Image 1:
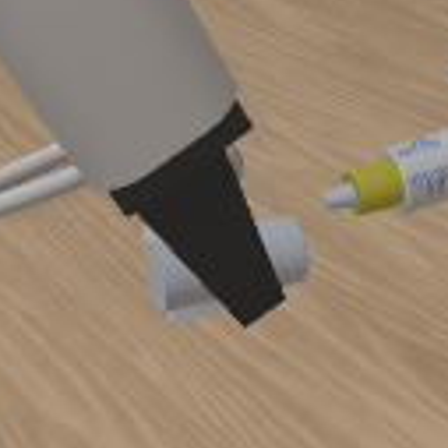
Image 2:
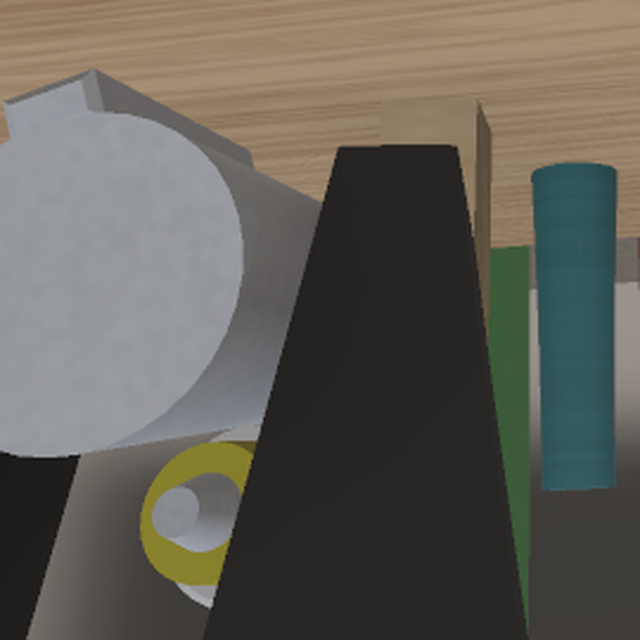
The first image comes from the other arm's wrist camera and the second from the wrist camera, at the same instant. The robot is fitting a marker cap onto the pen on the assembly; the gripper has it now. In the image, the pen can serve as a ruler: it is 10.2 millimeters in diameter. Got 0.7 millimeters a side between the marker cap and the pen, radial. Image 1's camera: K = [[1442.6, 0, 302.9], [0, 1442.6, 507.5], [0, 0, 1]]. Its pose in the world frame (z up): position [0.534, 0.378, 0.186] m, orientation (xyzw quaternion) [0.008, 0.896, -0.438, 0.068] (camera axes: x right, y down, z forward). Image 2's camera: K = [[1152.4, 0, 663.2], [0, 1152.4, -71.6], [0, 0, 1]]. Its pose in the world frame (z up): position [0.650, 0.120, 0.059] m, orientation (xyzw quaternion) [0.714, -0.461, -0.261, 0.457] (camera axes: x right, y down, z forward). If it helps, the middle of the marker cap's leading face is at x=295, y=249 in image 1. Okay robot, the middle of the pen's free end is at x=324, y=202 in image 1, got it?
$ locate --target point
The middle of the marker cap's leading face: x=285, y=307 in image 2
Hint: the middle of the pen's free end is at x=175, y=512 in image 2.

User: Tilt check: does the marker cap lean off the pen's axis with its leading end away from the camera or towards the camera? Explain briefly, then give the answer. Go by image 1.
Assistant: If it were straight, the marker cap would be seen about 74° from end-on
It's seen about 71° from end-on
Its rear end leans 74 - 71 = 3° towards the camera, so its leading end points away from the camera
Answer: away

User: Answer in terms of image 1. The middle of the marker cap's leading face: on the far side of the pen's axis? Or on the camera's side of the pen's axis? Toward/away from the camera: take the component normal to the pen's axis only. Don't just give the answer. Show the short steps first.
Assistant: Image 1: leading end at x=295, y=249, pen at x=324, y=202
Image 2: leading end at x=285, y=307, pen at x=175, y=512
Let g be the gap along the axis, d the offset away from image 1's camera, and s the offset downward in image 1
s ≈ 7.2 mm
In image 1 it looks 8.5 mm out along the axis: 0.95 g + 0.31 d = 8.5
In image 2 it looks -5.0 mm out along the axis: 0.34 g - 0.82 d + 0.47 s = -5.0
Solving: g = 4.9 mm, d = 12.3 mm
Answer: far side

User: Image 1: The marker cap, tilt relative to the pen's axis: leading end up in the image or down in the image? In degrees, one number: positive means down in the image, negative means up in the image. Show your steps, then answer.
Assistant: Leading end at x=295, y=249
30 mm back along its center line: x=159, y=277
If it were straight, that would be at x=161, y=291
The difference has a component of 13.7 px up in the image
At about 4.98 px/mm, that's 13.7 / 4.98 = 2.8 mm
Its rear end leans asin(2.8 / 30) = 5° that way, so its leading end points down in the image
Answer: 5

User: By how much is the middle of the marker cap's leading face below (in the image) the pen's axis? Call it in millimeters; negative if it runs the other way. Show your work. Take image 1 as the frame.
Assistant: Leading end at x=295, y=249, pen at x=324, y=202
Gap along the axis ≈ 5.0 mm
Pushed straight on, it lands at x=317, y=242
Its miss has a component of 35.7 px down in the image
Scale that way ≈ 4.95 px/mm
Offset = 35.7 / 4.95 = 7.2 mm
Answer: 7.2
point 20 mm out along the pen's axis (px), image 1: x=232, y=231
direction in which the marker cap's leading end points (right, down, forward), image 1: [0.92, -0.25, 0.30]
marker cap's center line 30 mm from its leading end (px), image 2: x=85, y=277
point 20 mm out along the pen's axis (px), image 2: x=34, y=514
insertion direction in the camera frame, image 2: [-0.02, 0.45, 0.89]
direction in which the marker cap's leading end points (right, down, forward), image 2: [-0.02, 0.35, 0.94]
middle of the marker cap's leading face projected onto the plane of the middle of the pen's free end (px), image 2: x=305, y=317
